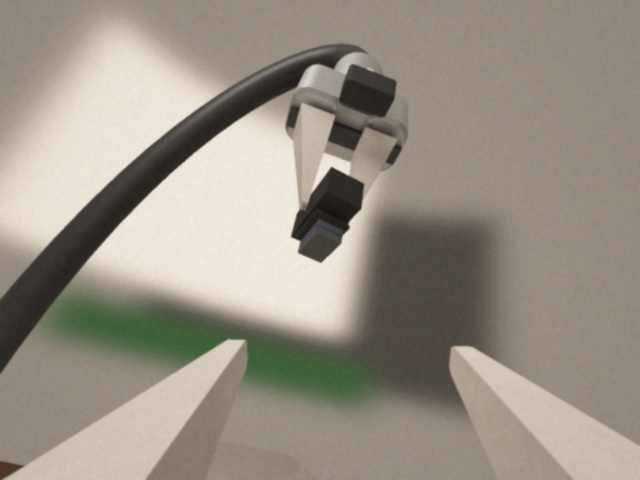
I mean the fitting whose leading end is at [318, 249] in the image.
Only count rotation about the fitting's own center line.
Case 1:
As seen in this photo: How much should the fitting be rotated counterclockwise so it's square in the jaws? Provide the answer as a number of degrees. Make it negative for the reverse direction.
11
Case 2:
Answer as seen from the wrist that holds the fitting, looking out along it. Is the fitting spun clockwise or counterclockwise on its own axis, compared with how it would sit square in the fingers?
Counterclockwise
